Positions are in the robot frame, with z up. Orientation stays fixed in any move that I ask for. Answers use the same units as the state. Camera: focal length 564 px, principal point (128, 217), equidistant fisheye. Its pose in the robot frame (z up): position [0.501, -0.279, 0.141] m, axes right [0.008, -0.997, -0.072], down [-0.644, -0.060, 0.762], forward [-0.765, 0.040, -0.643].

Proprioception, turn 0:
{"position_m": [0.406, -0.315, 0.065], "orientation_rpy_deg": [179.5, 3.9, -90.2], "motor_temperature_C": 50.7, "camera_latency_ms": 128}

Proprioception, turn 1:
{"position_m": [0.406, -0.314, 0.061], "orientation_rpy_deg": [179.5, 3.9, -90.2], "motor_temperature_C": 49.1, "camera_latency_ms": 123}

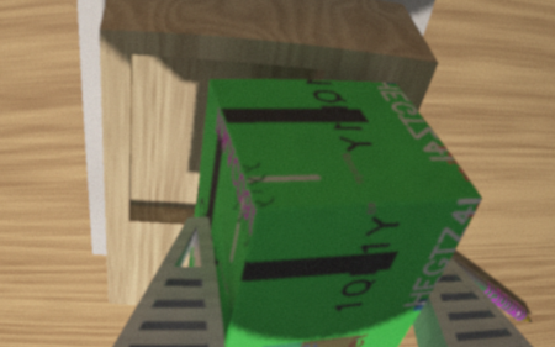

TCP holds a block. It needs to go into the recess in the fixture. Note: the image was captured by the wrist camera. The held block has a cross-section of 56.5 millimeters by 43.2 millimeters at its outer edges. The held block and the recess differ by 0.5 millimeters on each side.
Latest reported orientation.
[179.5, 3.9, -90.2]

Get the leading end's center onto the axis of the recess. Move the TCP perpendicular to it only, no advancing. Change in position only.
[-0.003, 0.016, 0.000]
